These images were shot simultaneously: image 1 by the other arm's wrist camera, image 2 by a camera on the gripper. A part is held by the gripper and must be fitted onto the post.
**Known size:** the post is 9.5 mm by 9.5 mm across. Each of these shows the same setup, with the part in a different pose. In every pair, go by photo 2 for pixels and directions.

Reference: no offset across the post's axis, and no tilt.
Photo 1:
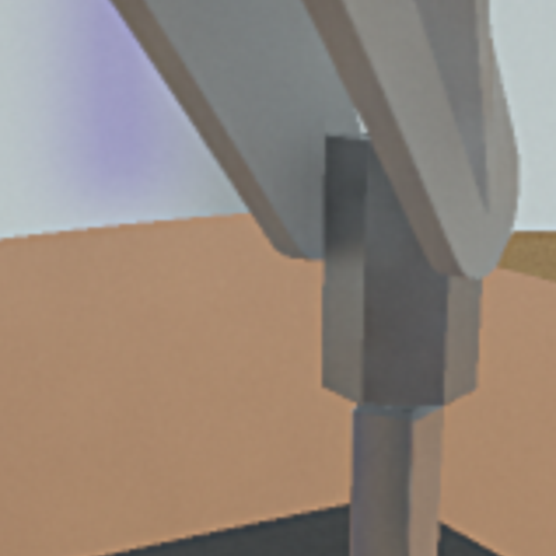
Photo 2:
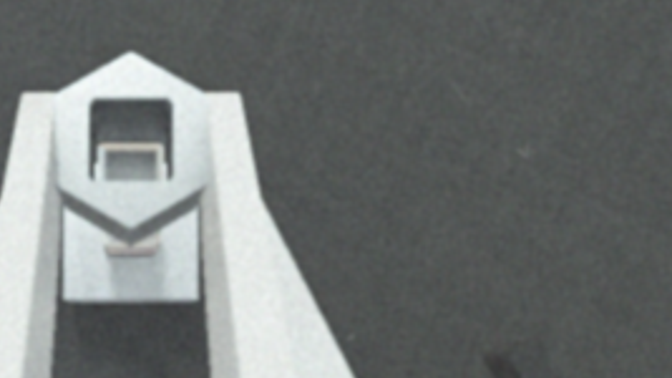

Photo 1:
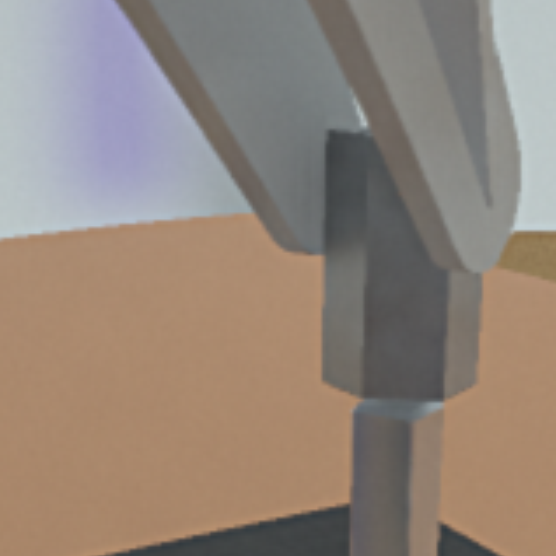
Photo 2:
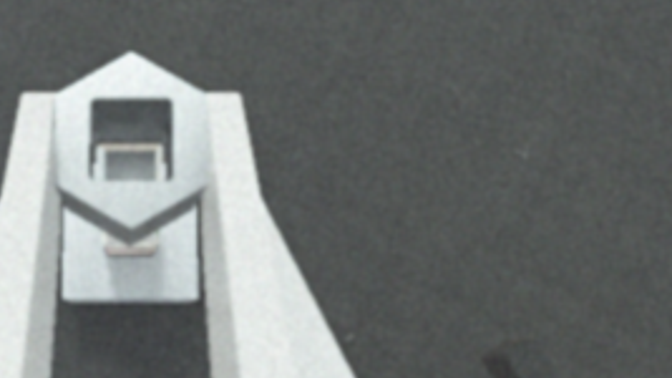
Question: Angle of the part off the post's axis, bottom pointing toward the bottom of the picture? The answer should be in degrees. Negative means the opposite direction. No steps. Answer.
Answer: 0
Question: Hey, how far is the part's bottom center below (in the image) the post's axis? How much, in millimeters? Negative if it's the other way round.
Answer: 0.0
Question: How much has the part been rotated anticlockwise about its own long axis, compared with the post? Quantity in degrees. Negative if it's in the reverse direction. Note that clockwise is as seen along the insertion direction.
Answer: 0
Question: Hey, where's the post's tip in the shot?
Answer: [129, 176]
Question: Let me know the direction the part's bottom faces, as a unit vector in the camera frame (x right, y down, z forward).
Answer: [-0.01, 0.21, 0.98]
